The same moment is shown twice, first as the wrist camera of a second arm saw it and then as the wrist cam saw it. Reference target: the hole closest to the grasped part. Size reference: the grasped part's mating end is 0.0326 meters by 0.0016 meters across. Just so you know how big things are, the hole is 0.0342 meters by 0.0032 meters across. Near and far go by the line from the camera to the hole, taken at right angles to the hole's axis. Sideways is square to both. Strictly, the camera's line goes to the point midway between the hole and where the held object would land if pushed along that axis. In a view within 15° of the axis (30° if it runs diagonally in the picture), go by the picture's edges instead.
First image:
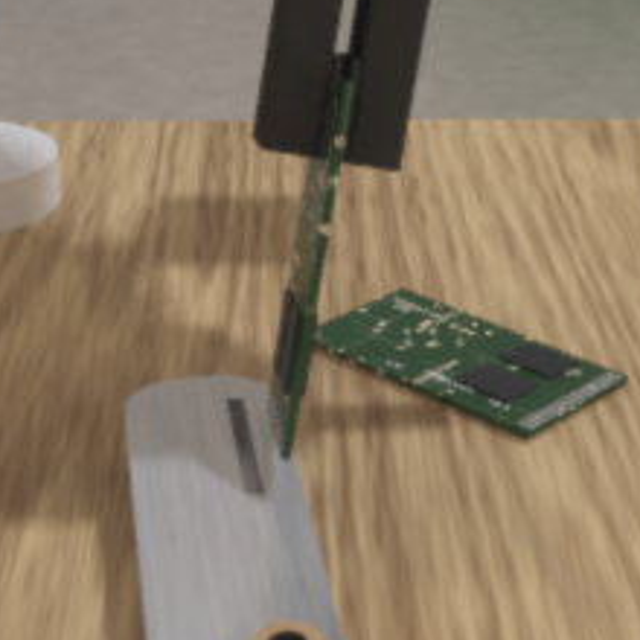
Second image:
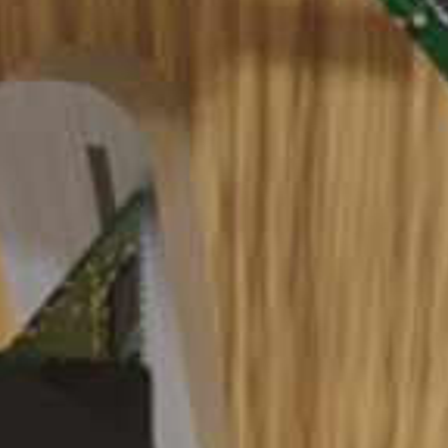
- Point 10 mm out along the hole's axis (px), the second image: (85, 288)

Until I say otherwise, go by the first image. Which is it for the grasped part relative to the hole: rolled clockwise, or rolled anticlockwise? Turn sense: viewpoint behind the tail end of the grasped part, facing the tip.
Clockwise

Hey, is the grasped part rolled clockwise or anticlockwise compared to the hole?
Clockwise
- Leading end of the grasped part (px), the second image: (142, 299)

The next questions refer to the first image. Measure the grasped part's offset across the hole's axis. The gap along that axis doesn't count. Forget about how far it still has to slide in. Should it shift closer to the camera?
No
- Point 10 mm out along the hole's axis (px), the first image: (243, 393)
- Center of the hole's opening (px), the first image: (244, 444)
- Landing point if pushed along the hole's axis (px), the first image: (278, 455)
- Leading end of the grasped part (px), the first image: (277, 434)

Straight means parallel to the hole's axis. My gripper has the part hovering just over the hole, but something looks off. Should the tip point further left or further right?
Further right.

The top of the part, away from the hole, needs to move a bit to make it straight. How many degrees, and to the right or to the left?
10° to the left
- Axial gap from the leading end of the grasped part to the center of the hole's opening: 4.2 mm
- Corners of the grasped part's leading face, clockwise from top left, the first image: (266, 410), (275, 411), (290, 461), (280, 459)

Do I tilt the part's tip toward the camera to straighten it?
No.
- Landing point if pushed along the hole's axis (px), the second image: (153, 283)
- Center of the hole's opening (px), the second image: (114, 251)
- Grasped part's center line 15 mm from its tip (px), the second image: (118, 339)

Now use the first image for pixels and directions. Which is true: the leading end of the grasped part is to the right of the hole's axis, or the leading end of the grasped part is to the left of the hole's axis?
Right

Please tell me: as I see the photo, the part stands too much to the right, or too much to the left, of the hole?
Too much to the right

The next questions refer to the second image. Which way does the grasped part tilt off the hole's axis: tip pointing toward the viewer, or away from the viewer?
Away

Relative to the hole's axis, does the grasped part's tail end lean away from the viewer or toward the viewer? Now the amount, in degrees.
Toward, 18°

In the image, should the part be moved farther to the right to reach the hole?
No

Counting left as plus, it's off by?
-7.2 mm
